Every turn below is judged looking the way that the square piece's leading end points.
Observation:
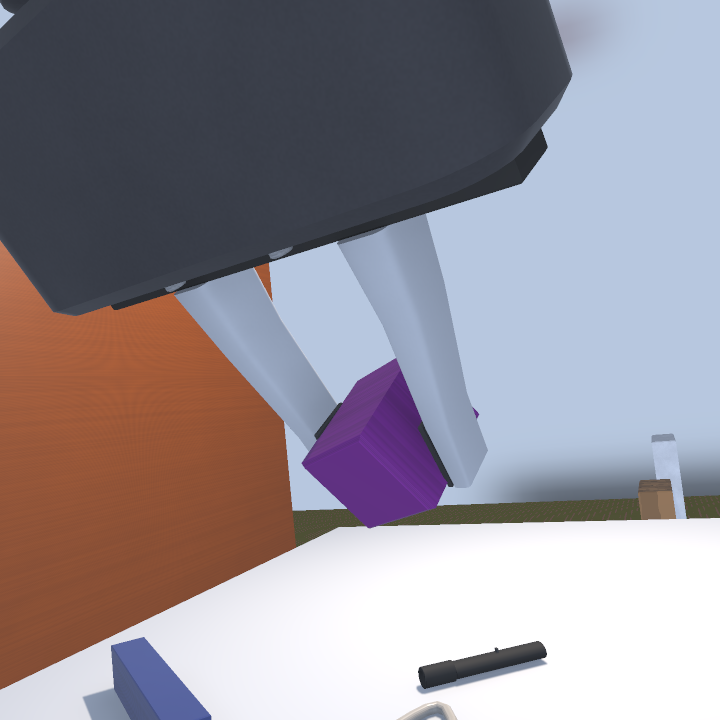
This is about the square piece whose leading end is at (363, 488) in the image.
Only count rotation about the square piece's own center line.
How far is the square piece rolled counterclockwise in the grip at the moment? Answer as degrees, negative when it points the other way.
-19
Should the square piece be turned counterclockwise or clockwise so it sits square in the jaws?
Counterclockwise
